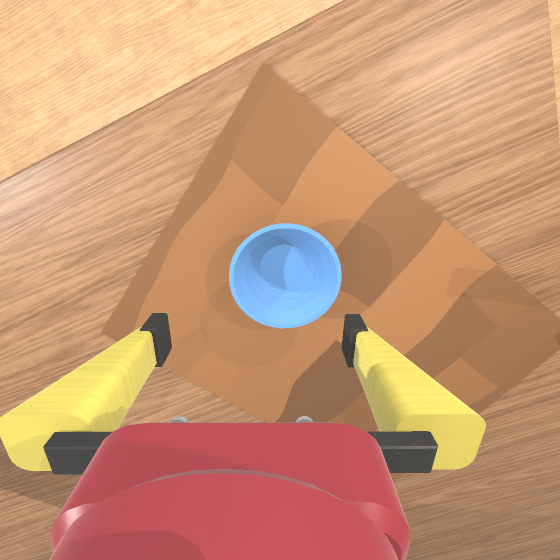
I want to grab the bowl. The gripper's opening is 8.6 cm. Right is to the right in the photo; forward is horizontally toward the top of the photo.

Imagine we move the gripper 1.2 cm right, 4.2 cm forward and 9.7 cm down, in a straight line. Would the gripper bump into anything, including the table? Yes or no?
No

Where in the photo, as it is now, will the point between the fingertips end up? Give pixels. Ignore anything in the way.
(279, 213)

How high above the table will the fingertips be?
2.3 cm
